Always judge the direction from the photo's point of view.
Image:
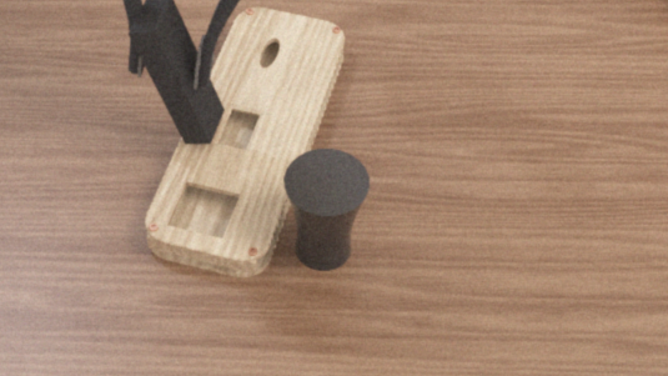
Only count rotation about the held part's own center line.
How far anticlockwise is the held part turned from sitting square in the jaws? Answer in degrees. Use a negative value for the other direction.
-7
